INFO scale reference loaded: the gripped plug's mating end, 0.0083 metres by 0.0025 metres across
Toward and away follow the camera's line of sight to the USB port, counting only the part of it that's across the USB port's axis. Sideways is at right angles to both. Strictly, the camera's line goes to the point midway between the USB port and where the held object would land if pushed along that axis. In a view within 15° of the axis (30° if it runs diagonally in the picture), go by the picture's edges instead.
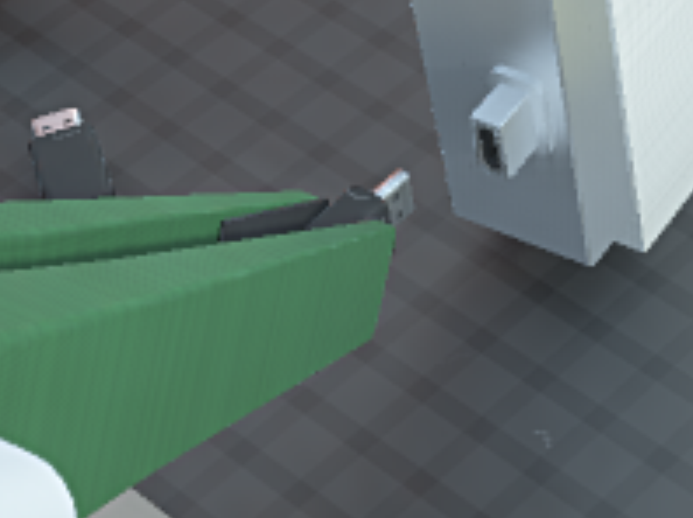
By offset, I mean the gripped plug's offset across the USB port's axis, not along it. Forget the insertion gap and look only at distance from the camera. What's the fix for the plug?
Move it toward the camera.

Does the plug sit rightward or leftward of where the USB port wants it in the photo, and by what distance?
Leftward, 5.3 mm

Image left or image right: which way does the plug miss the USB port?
Image left

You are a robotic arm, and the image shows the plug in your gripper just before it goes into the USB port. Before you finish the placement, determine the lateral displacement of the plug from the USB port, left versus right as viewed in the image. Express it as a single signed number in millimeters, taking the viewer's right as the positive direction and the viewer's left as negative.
-5.3 mm
